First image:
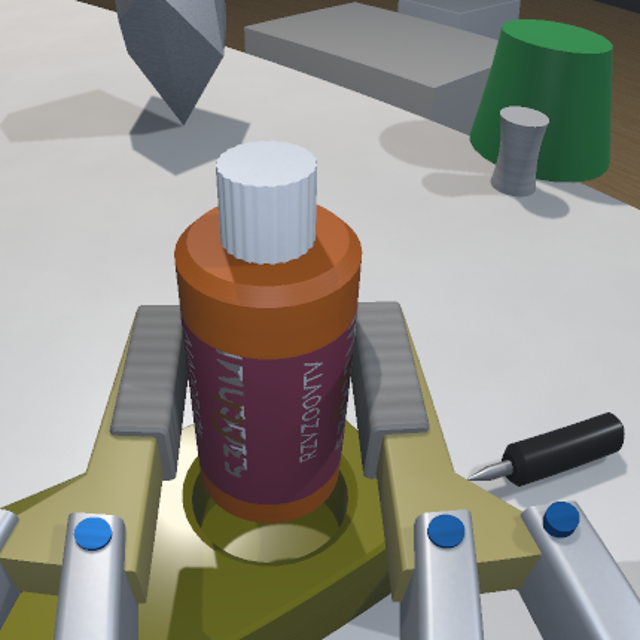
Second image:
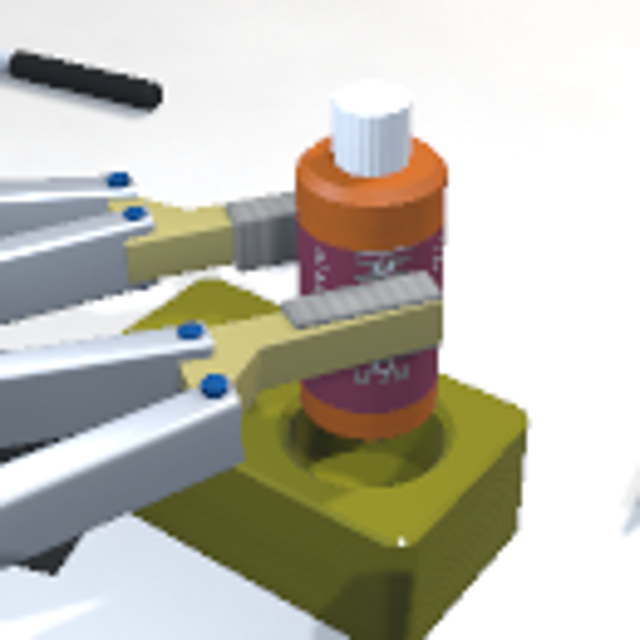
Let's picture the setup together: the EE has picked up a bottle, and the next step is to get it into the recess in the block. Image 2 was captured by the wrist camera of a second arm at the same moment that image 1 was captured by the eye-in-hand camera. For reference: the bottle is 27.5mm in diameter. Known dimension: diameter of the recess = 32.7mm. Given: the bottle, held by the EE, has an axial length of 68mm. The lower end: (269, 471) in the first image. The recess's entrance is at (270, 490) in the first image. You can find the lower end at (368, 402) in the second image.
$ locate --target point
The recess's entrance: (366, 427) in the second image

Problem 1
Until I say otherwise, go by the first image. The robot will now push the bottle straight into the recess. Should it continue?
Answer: Yes. It's lined up and straight, so push it straight in.
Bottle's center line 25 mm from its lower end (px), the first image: (269, 386)
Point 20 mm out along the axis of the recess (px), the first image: (270, 430)
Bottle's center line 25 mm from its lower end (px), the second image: (369, 301)
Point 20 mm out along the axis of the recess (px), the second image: (367, 349)
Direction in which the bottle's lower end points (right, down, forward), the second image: [0.02, 0.85, 0.53]
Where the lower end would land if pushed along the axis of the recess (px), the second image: (367, 427)
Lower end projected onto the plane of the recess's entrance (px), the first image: (269, 488)
